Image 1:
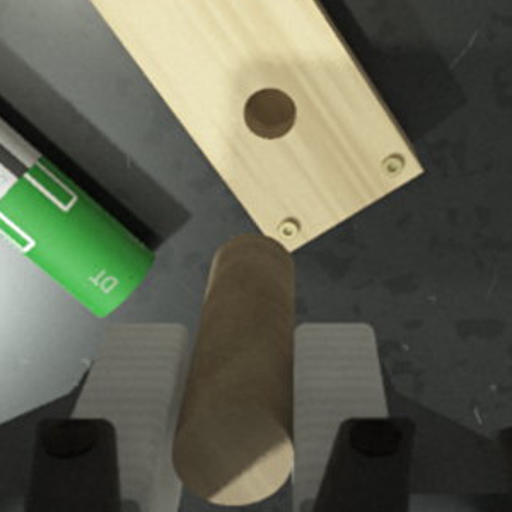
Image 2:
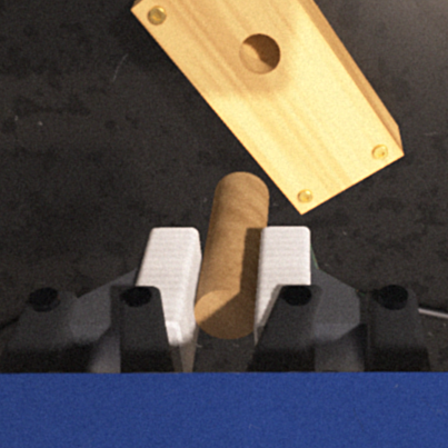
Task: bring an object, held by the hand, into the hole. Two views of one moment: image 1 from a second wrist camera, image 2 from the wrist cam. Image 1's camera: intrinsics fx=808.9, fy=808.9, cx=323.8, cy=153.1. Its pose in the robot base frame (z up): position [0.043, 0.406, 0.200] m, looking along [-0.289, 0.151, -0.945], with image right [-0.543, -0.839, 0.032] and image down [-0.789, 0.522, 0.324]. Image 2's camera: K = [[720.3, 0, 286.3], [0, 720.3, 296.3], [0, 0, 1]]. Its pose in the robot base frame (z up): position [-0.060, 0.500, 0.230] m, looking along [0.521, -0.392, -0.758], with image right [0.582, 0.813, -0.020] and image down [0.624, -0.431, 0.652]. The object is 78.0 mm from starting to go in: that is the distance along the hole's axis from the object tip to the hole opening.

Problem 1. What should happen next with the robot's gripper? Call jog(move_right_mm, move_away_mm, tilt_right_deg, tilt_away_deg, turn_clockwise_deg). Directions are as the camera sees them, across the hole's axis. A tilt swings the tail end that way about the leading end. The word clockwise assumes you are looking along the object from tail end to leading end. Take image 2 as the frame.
jog(0.2, 0.4, 0, 0, 0)
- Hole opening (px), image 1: (270,113)
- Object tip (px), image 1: (253,270)
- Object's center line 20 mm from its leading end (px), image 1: (244,349)
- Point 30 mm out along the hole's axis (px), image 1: (265,156)
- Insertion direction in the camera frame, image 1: [-0.03, -0.32, 0.95]
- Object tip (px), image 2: (241,195)
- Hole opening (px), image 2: (259,54)
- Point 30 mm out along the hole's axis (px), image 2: (254,98)
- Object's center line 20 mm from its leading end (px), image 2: (235,251)
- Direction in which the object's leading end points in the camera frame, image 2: [0.02, -0.65, 0.76]
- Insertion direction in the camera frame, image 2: [0.02, -0.65, 0.76]
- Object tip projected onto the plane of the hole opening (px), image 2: (259,53)
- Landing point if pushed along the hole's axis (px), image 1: (270,115)

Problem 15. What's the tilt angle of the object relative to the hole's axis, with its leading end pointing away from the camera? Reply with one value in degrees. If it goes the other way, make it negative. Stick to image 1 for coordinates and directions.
0
